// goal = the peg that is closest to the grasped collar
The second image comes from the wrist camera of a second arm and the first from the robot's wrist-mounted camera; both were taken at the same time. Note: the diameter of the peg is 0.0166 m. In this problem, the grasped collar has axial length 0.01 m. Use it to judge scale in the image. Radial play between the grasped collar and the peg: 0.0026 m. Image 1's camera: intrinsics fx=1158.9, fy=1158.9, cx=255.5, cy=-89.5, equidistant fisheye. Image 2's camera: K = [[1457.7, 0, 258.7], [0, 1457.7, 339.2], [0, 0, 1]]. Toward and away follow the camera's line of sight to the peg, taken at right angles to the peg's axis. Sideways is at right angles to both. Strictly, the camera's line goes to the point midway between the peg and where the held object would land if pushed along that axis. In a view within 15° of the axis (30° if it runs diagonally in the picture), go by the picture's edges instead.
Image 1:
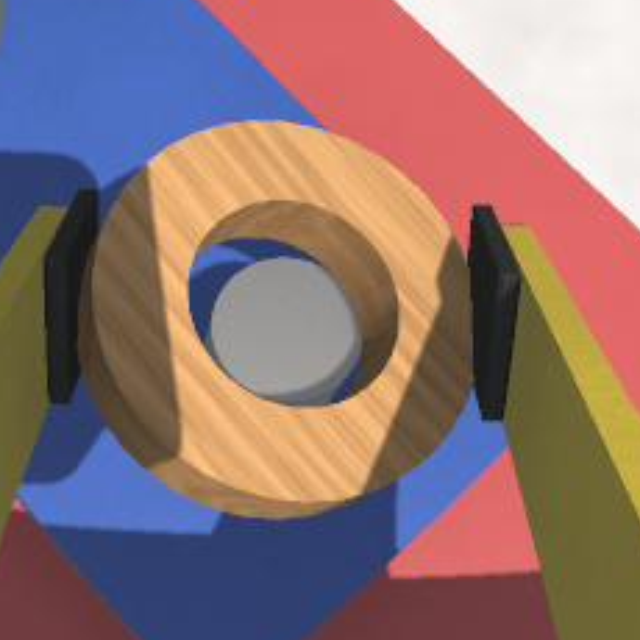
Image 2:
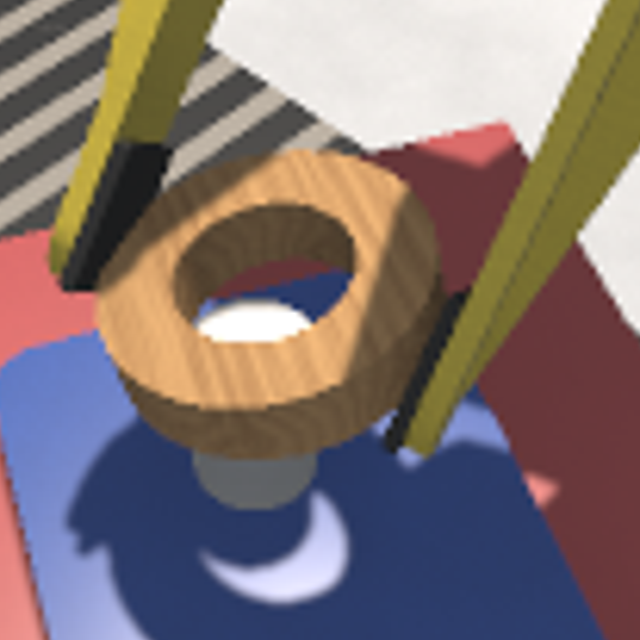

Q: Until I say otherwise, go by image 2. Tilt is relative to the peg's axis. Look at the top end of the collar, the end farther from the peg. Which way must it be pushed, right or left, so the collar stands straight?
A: Right

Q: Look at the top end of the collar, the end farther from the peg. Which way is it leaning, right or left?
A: Left

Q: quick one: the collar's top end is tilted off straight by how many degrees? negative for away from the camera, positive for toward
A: -3.5°

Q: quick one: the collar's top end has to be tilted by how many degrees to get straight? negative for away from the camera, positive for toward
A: +3.5°

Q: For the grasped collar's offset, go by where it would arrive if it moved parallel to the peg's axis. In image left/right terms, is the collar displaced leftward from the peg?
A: No

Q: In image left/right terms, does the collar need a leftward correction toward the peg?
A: Yes
